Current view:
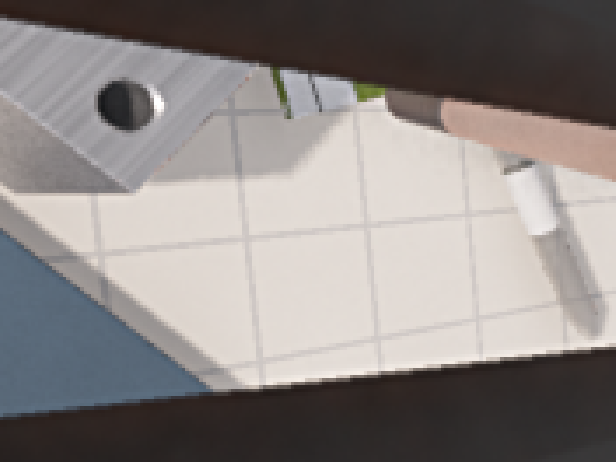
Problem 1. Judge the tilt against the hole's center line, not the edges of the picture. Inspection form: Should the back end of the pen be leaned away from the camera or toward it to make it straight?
The back end should be leaned 4° away from the camera.
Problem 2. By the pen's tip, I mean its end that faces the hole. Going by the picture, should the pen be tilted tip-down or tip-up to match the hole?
tip-down
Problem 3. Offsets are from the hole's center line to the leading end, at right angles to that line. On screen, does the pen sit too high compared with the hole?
No
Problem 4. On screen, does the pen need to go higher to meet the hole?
Yes
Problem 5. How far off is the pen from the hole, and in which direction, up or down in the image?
1.0 mm down
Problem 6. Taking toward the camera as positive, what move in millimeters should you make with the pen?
2.6 mm
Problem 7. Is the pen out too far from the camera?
Yes
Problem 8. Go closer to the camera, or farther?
Closer.
